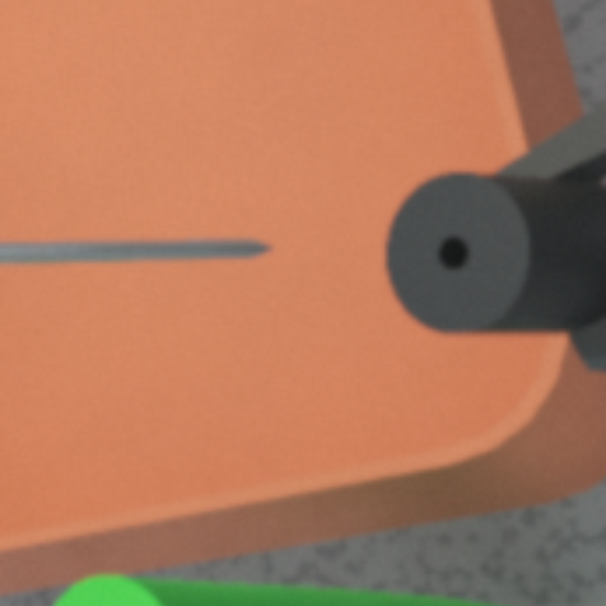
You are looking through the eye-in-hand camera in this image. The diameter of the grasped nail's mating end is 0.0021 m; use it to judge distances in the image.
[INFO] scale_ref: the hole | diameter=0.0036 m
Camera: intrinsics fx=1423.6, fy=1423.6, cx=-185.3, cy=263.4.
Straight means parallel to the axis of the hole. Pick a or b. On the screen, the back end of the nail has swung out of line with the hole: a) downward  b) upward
a
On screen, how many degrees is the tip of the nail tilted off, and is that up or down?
2°, up
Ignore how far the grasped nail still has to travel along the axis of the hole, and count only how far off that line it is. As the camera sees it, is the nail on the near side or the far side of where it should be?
the far side
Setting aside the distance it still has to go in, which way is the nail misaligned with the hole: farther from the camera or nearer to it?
Farther
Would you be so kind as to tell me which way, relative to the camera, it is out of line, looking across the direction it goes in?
Away from the camera
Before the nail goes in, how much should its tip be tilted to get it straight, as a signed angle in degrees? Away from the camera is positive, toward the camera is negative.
-2°
